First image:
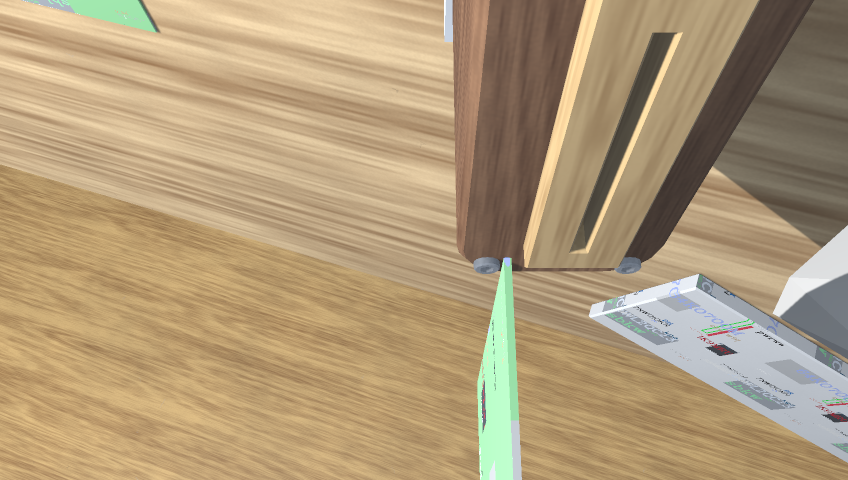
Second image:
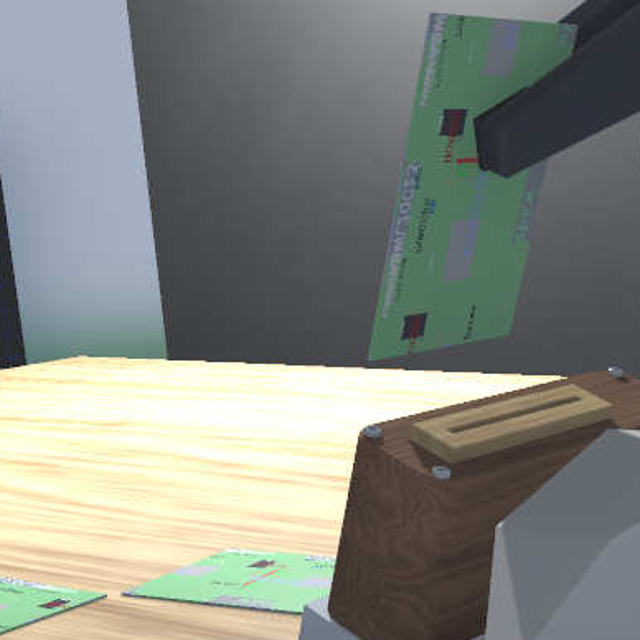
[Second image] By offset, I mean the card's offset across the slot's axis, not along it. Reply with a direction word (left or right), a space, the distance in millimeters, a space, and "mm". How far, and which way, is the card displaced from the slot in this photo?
left 24.0 mm

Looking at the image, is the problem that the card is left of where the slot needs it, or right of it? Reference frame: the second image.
It's left of it.

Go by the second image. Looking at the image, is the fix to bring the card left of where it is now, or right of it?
The fix is to bring it right.

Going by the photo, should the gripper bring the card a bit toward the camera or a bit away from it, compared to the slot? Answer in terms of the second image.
A bit away from the camera, 5.7 mm.

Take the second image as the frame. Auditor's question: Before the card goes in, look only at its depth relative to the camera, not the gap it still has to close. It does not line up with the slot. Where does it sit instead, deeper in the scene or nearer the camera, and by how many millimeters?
Nearer the camera, 5.7 mm
